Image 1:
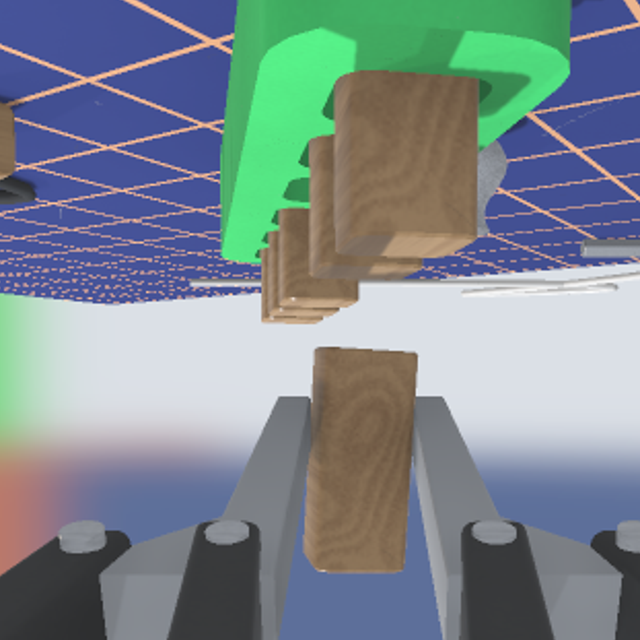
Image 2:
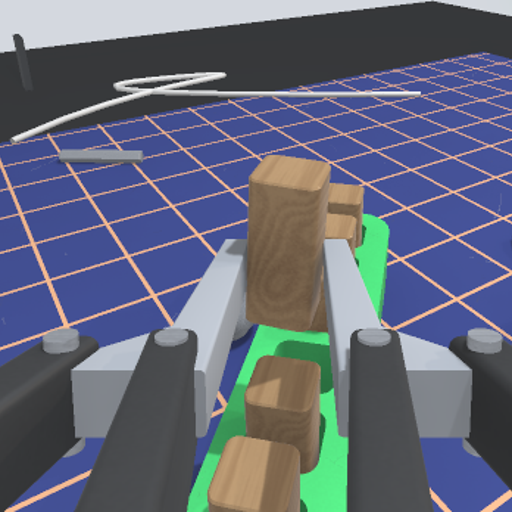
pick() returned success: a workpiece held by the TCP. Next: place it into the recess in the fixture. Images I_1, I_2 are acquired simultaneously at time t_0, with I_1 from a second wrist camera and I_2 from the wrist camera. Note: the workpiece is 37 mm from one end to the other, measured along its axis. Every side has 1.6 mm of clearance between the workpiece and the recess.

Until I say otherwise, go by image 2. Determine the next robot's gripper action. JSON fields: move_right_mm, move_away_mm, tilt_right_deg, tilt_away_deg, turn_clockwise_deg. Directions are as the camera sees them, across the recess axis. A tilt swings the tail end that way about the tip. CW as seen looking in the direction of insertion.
{"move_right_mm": 5.2, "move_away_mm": 11.7, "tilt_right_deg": -3, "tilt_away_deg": -1, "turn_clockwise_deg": -2}
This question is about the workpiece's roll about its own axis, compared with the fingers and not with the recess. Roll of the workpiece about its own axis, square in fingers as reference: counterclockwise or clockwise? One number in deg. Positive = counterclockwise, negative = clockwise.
-13
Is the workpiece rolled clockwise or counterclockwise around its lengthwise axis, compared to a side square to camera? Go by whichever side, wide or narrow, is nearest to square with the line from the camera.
Clockwise
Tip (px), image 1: (364, 349)
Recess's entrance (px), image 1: (337, 191)
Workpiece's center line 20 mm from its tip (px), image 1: (357, 466)
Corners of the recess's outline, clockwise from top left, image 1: (291, 176), (400, 181), (376, 205), (280, 201)
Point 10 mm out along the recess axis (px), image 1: (337, 247)
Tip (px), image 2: (283, 308)
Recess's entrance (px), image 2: (303, 365)
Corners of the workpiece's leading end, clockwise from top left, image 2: (263, 285), (319, 296), (306, 334), (244, 321)
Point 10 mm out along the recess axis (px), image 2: (303, 337)
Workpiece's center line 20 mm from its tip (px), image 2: (287, 236)
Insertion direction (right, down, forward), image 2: [0.00, 0.91, 0.42]
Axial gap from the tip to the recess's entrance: 29.3 mm
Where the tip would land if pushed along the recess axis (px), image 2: (285, 398)
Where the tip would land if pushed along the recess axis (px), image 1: (364, 175)
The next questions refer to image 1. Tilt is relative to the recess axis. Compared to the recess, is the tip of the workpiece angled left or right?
Right.
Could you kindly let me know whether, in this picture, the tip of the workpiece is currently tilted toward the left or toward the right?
The tip is tilted toward the right.
